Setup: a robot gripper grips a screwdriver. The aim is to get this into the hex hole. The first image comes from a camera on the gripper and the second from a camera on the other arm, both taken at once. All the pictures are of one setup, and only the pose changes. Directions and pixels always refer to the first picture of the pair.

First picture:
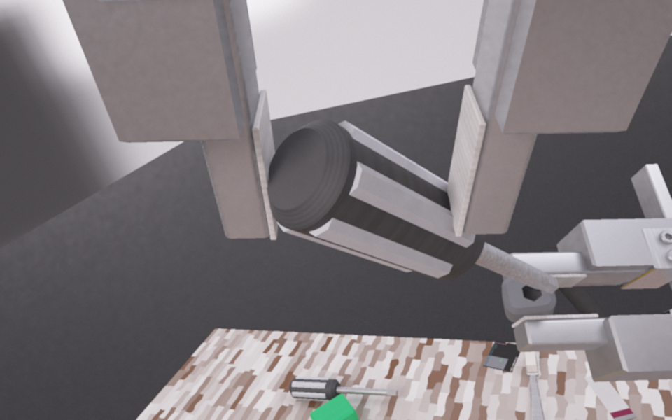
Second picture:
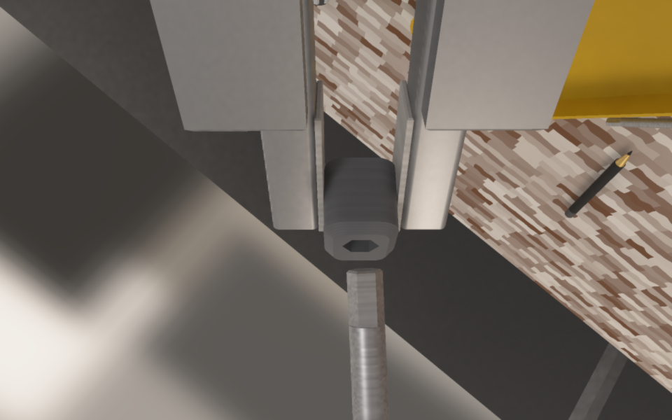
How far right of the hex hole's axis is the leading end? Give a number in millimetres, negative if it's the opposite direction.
+6
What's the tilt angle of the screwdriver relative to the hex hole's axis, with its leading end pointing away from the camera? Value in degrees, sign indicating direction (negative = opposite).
+11
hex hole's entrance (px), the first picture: [531, 291]
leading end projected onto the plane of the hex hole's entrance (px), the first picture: [548, 290]

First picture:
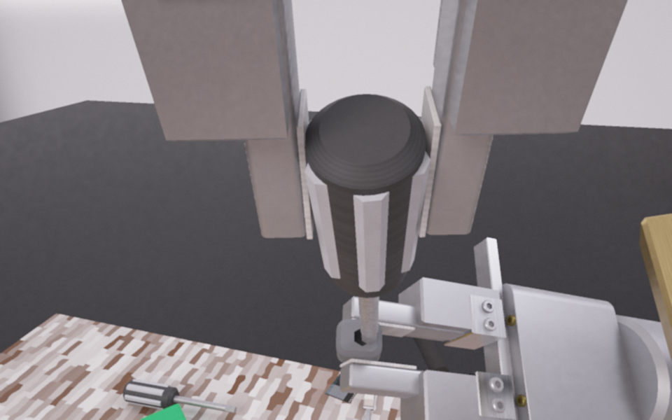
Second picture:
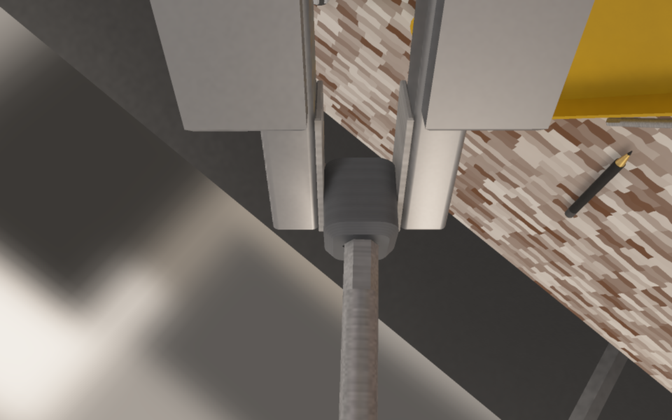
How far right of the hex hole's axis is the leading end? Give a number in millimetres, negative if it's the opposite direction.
+3
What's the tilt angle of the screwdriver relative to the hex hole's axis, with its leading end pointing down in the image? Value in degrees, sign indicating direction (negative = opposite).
+2
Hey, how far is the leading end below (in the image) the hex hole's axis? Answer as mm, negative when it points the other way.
0
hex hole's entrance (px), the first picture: [362, 336]
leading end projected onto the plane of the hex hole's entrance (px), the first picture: [369, 337]

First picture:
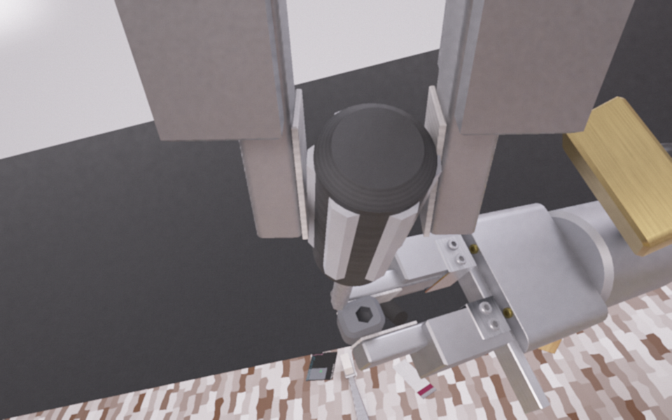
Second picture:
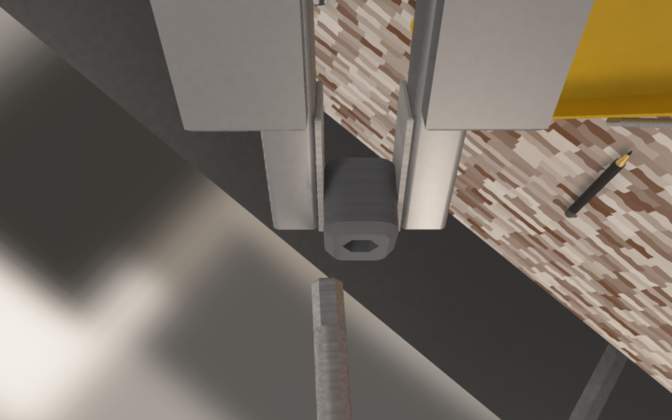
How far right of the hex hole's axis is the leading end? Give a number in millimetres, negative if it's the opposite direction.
-10
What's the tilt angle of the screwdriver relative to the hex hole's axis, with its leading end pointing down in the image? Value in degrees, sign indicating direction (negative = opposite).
-3
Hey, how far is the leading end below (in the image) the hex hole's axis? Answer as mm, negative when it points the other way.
-3
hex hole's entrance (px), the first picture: [364, 314]
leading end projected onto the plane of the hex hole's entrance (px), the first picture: [338, 305]

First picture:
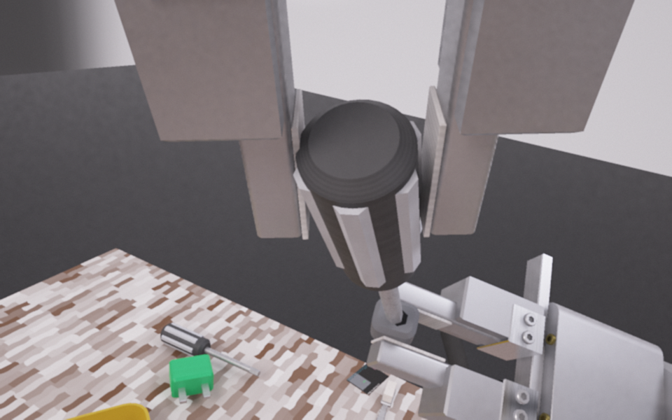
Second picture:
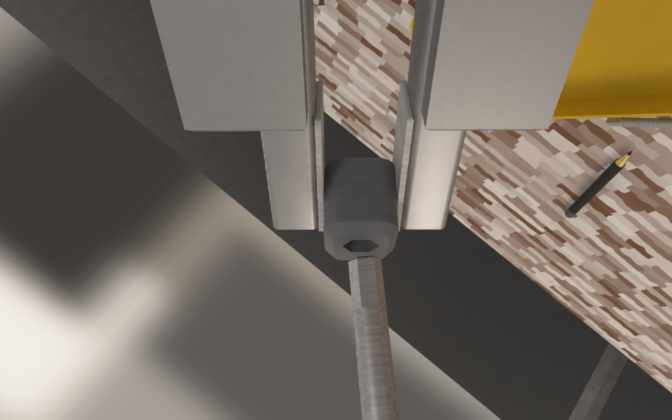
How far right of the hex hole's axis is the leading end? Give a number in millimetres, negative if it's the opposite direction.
-2
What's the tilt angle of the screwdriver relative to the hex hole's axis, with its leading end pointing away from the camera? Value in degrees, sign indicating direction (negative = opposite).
+5
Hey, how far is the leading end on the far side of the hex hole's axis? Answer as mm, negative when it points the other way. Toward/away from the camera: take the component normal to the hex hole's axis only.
-1
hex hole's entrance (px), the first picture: [399, 317]
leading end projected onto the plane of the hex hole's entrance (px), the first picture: [394, 318]
